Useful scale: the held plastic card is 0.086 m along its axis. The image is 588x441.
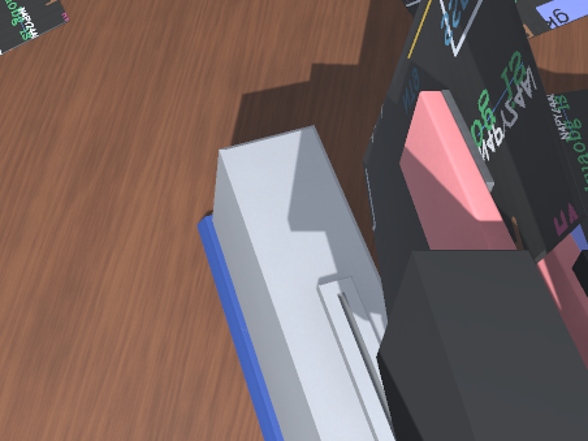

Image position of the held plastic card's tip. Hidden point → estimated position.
(380, 265)
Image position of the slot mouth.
(381, 396)
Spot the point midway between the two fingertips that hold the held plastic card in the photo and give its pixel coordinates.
(442, 127)
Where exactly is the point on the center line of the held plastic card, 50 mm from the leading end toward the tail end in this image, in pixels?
(439, 158)
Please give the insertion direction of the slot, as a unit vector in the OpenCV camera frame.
[0.01, 0.49, 0.87]
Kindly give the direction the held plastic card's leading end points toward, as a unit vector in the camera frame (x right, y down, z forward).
[0.05, 0.52, 0.85]
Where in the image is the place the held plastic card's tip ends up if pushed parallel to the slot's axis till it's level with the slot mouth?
(349, 305)
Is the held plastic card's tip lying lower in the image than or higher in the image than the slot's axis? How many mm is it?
Higher, 23.0 mm
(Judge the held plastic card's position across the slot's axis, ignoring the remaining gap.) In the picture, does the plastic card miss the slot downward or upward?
It misses upward in the picture.
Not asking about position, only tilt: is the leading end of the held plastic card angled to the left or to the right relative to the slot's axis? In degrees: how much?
Right, 2°
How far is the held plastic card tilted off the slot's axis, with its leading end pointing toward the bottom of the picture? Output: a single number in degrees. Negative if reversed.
2
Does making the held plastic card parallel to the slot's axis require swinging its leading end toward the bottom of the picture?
No
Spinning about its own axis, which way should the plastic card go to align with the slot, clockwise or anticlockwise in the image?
It should go anticlockwise.
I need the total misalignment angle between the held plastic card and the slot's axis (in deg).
3°
